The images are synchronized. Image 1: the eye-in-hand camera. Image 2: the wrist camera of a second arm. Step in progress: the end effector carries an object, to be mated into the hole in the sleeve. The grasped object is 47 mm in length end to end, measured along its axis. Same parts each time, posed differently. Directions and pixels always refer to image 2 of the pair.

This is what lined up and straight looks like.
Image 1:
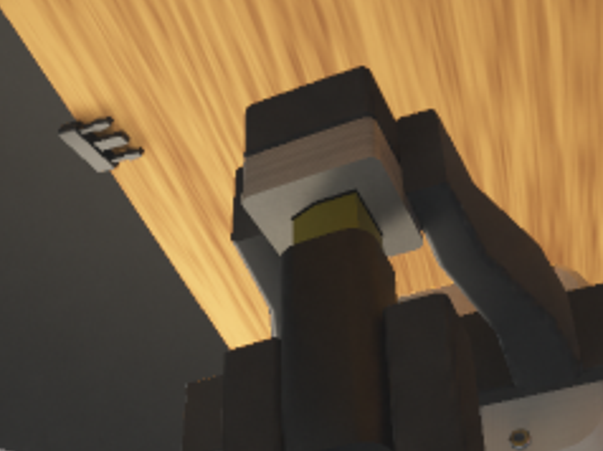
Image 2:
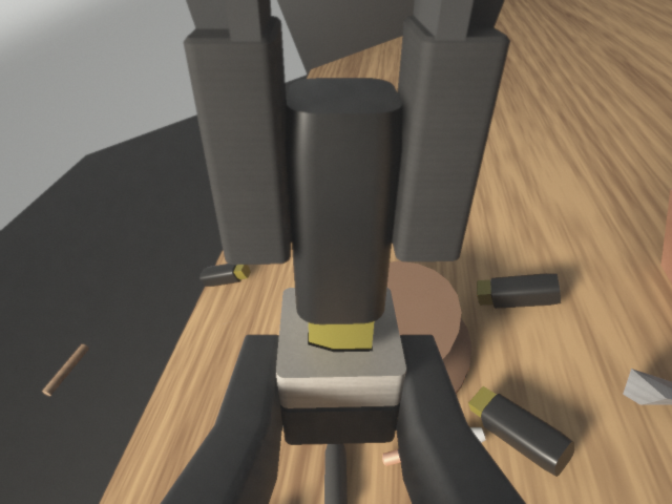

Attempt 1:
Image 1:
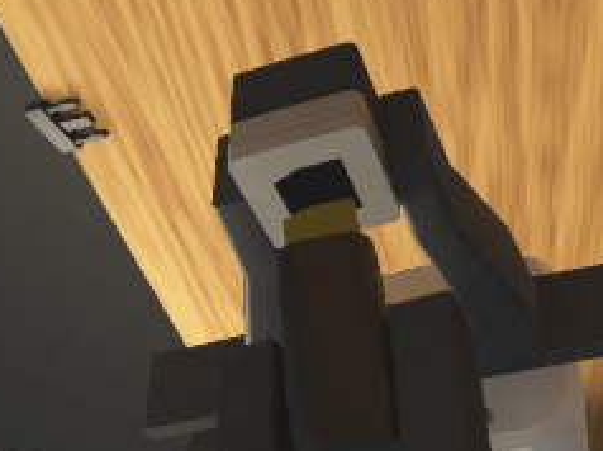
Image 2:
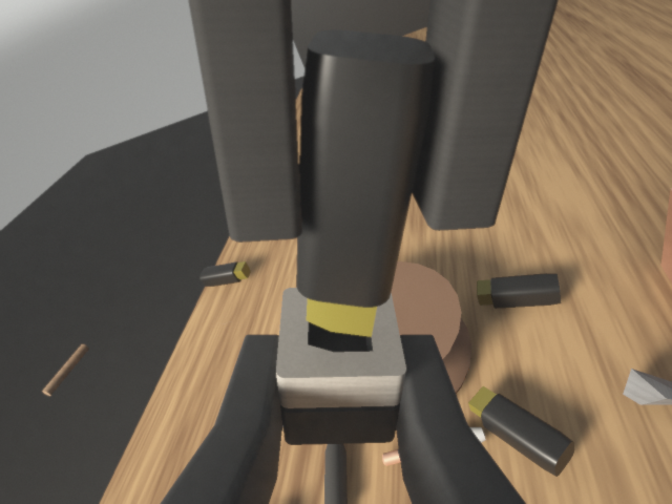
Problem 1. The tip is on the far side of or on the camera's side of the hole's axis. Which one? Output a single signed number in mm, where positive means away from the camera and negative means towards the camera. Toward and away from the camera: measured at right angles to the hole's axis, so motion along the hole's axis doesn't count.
-2.0

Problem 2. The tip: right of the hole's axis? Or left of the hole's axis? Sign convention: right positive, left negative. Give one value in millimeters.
0.3

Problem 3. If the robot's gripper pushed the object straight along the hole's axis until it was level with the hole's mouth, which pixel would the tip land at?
(340, 334)

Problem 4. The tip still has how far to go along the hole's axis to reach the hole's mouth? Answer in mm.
7.2 mm

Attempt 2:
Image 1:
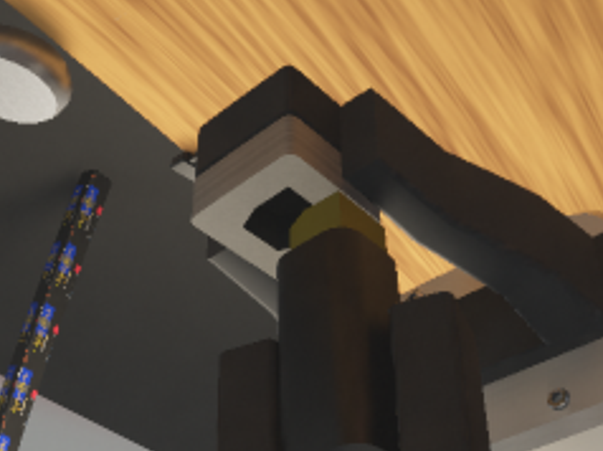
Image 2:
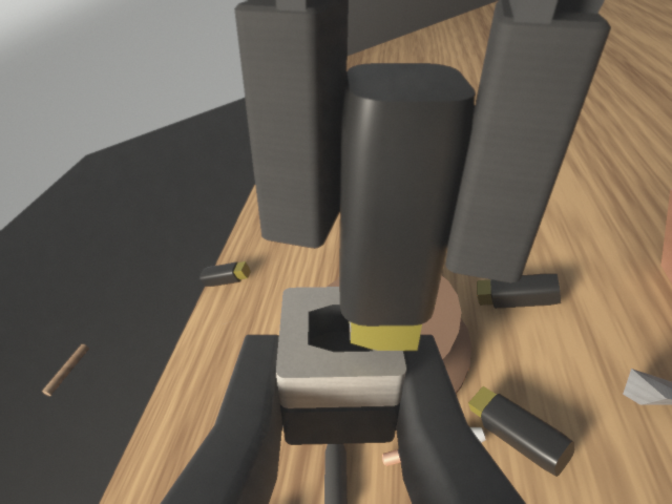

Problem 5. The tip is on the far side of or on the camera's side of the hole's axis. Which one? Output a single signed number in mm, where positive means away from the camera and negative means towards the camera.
-2.0

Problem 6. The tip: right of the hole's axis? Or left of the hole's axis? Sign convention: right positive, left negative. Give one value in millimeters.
8.4

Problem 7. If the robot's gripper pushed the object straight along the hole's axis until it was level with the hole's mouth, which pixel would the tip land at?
(379, 337)

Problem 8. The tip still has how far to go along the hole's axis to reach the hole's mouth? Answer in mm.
3.4 mm
